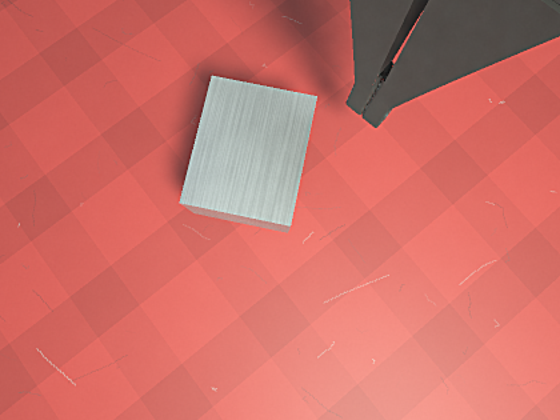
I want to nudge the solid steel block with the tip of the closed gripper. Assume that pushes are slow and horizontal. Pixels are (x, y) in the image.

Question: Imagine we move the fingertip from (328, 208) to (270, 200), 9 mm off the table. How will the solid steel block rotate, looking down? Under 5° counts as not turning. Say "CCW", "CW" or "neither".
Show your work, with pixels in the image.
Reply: In the image, it goes mostly left.
The center of mass is at (251, 158). Projected to the push's height, it's at (252, 162).
The push's line passes below the center of mass.
Pushing left, below the center of mass, turns it clockwise.
Answer: CW
